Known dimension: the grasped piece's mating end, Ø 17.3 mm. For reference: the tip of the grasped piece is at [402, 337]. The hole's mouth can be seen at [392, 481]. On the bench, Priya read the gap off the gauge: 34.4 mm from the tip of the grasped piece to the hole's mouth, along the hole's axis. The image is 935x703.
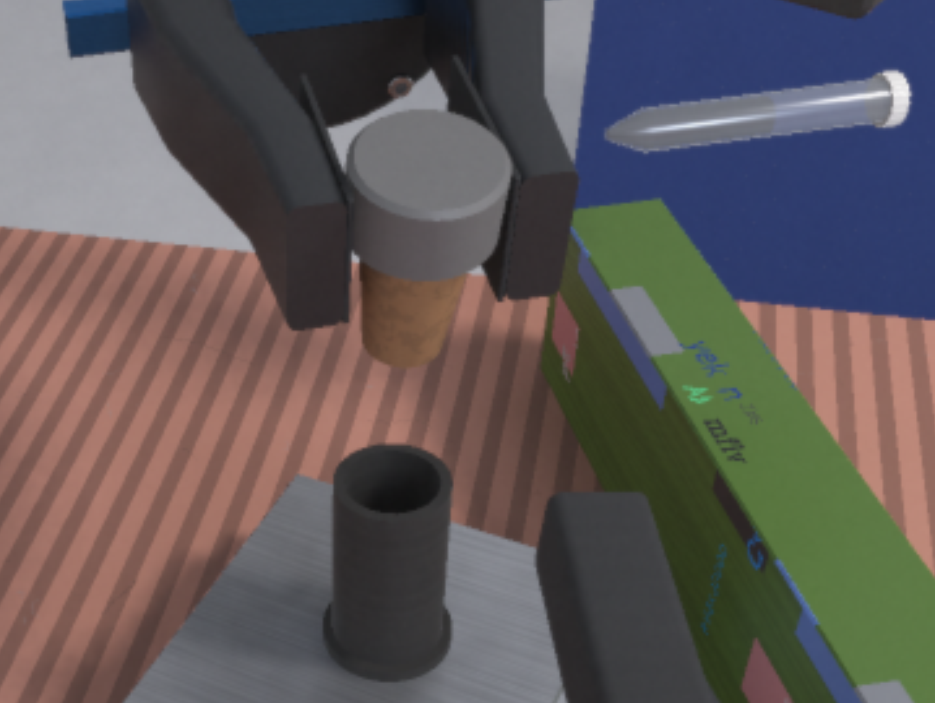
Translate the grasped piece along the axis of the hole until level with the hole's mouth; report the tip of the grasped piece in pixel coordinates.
[395, 492]
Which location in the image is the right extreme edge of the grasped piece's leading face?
[442, 340]
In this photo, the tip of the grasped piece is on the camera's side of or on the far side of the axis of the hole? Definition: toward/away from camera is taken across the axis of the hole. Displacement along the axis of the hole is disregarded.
Camera's side
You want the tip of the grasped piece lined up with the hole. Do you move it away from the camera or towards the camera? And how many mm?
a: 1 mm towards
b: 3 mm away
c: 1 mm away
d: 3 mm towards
b
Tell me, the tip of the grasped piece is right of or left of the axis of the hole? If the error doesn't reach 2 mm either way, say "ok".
ok
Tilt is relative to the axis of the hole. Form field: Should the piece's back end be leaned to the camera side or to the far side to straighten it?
The back end should be leaned 11.5° to the far side.
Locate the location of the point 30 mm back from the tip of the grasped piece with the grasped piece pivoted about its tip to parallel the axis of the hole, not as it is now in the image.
[408, 176]
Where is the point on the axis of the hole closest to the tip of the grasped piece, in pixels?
[398, 327]
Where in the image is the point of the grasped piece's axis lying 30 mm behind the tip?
[422, 200]
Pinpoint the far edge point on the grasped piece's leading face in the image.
[403, 308]
